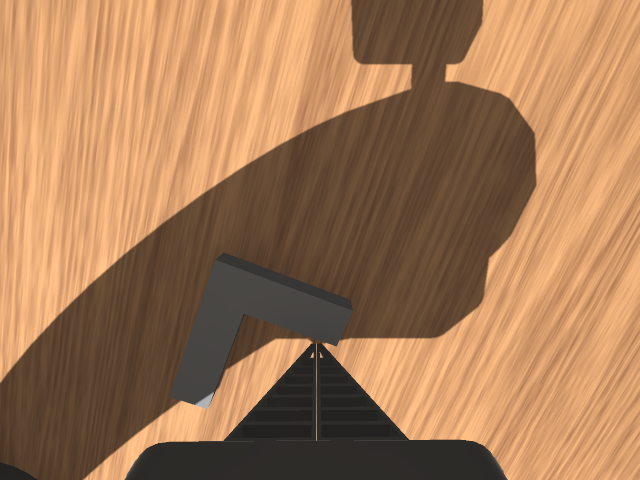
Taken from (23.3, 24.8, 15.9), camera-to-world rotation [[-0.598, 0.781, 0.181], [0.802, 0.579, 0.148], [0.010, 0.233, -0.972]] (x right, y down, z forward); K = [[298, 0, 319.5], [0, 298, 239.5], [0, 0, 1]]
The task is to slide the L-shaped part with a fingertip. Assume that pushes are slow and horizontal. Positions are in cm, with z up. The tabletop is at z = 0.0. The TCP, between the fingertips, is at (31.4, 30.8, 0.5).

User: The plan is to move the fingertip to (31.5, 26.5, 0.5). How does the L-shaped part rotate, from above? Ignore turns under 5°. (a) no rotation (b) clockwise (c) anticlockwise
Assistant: c
